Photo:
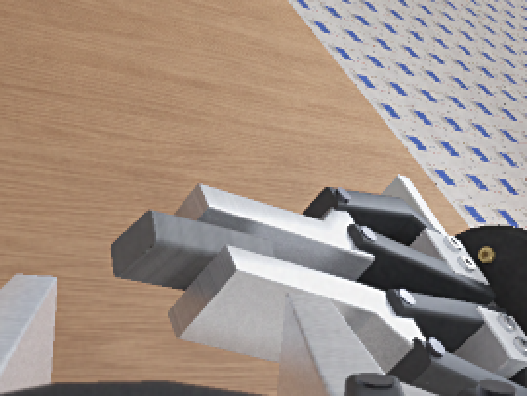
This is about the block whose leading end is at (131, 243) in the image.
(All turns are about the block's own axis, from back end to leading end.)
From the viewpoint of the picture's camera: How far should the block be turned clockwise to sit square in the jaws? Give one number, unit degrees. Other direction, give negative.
-15
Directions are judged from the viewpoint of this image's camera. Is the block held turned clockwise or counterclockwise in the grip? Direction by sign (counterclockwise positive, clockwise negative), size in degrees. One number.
-15
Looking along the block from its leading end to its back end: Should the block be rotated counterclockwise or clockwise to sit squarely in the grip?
counterclockwise
